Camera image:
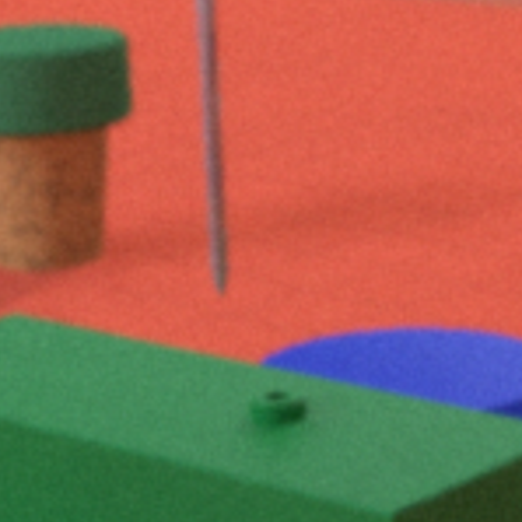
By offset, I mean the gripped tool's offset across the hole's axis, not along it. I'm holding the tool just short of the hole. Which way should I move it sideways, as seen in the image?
Right.
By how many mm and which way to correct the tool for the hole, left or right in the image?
5.2 mm right
